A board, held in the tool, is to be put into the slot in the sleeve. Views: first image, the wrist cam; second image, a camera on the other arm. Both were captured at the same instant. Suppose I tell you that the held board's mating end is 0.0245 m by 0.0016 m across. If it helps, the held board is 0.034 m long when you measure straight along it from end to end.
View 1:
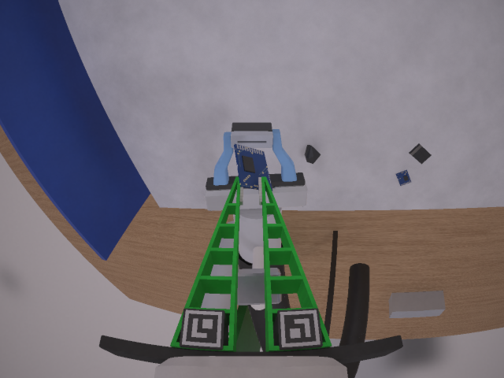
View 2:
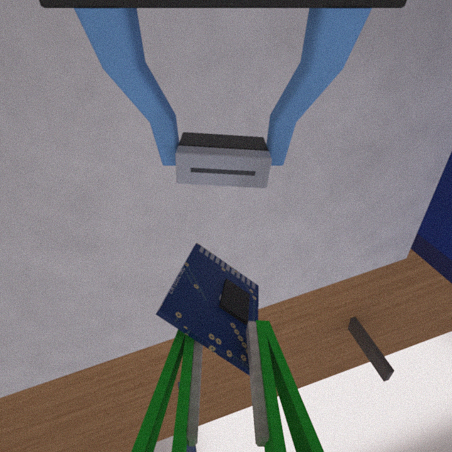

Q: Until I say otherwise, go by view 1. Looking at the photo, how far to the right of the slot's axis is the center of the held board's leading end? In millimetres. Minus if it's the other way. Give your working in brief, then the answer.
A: Leading end at (249, 148), slot at (251, 141)
Gap along the axis ≈ 32.9 mm
Pushed straight in, it lands at (249, 125)
Its miss has a component of 2.5 px to the left
Scale that way ≈ 1.2 px/mm
Offset = 2.5 / 1.2 = 2.1 mm
Answer: -2.1
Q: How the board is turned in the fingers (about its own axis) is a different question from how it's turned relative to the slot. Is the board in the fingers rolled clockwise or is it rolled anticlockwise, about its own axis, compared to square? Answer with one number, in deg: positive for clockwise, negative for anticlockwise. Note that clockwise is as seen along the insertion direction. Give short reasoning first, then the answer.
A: Across its leading end, its midline runs from (234, 144) to (263, 151)
Square in the fingers, that would run from (232, 150) to (266, 146)
So it's rolled about 32° clockwise
Answer: 32
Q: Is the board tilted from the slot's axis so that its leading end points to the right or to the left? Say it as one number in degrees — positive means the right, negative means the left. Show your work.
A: Leading end at (249, 148)
30 mm back along its center line: (256, 184)
If it were straight, that would be at (249, 175)
The difference has a component of 7.3 px to the right
At about 1.56 px/mm, that's 7.3 / 1.56 = 4.7 mm
Its rear end leans asin(4.7 / 30) = 9° that way, so its leading end points to the left
Answer: -9
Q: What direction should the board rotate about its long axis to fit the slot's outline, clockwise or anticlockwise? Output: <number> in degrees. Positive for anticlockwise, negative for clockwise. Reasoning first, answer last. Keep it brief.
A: Across its leading end, its midline runs from (234, 144) to (263, 151)
Matched to the slot, that would run from (232, 149) to (266, 146)
So it's rolled about 30° clockwise
Answer: 30
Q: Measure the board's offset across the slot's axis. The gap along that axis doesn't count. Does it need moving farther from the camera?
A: Yes.
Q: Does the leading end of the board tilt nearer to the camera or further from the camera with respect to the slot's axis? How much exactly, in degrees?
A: 17° nearer
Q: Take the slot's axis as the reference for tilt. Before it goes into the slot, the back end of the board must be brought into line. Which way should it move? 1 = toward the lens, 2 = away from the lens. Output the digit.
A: 1
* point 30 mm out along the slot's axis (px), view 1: (252, 163)
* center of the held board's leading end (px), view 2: (226, 265)
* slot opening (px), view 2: (223, 171)
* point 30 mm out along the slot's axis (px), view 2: (223, 218)
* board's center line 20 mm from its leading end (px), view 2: (217, 303)
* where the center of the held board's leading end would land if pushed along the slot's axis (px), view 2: (225, 208)
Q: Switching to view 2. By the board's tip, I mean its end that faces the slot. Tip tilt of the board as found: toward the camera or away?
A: As found, the tip is tilted 18° away from the camera.
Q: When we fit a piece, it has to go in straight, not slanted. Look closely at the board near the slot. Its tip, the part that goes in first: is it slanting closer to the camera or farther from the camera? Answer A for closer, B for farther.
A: B
